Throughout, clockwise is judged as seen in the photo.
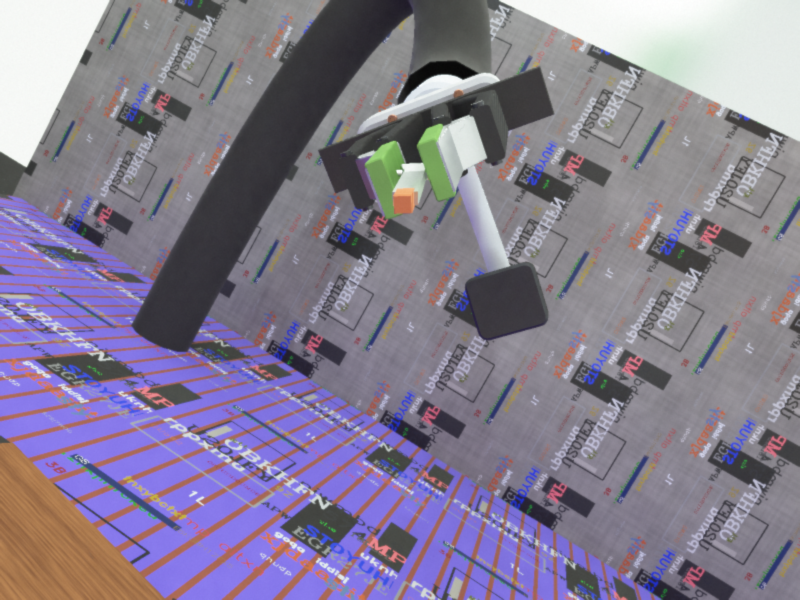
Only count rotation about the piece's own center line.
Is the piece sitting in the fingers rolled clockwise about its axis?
Yes

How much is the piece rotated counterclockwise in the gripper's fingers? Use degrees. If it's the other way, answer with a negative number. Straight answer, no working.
-17
